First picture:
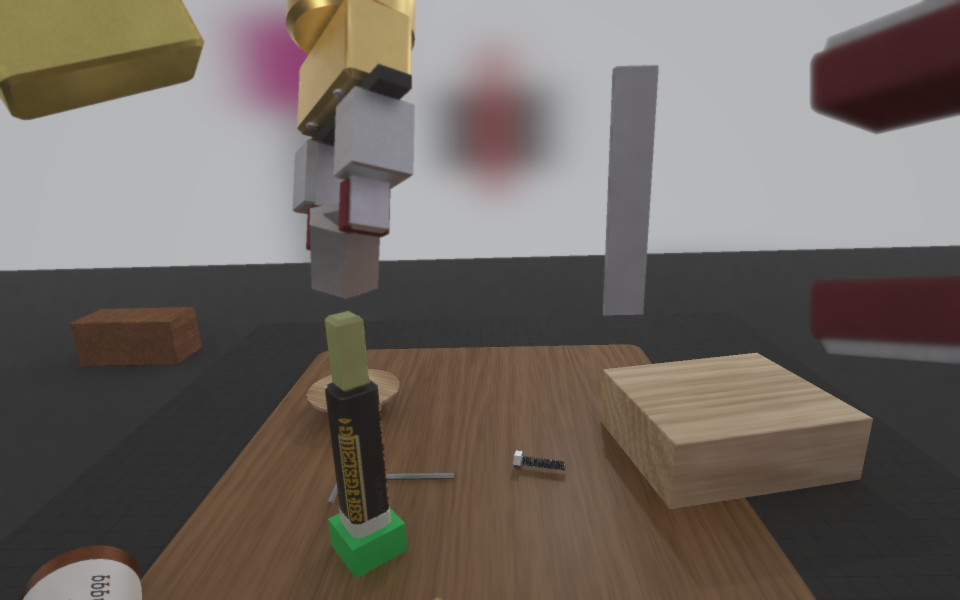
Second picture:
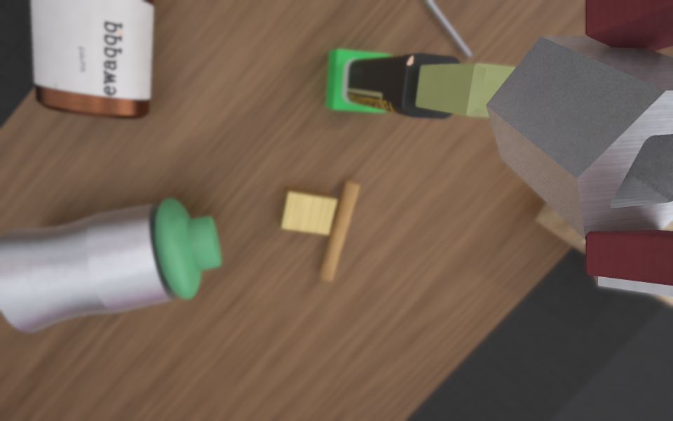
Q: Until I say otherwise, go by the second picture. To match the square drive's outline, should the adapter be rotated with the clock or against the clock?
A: with

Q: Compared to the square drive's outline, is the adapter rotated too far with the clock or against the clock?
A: against

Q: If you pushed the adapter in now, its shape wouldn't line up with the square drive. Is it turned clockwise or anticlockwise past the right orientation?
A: It's turned anticlockwise past it.

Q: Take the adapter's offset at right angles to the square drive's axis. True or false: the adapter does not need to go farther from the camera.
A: True

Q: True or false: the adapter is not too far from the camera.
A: False

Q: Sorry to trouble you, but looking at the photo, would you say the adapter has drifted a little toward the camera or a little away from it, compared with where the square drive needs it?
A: away

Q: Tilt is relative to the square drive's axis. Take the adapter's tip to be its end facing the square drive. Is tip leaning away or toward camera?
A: away

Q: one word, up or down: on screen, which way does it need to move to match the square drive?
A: up

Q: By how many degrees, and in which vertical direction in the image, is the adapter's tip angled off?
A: 18° up
